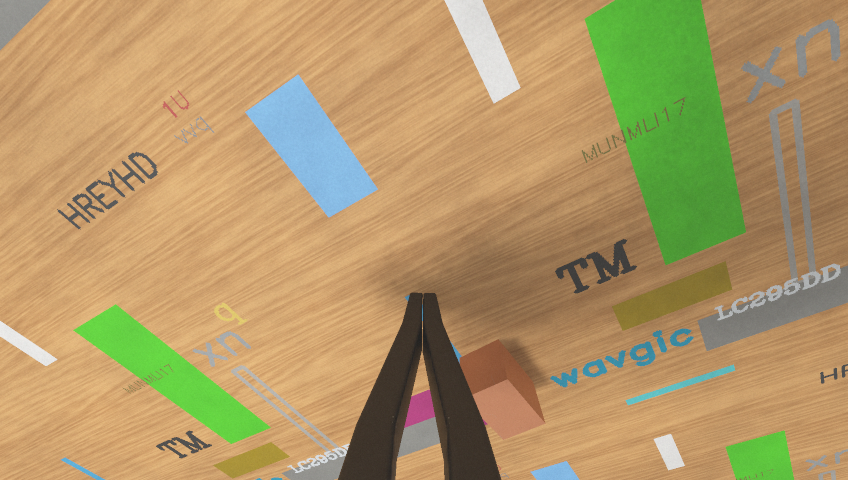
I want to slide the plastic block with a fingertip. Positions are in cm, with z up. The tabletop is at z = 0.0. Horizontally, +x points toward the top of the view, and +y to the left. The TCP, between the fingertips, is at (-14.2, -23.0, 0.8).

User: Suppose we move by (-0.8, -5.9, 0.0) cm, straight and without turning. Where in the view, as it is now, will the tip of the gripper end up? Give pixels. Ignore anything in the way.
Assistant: (572, 326)

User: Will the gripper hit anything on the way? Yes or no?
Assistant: No
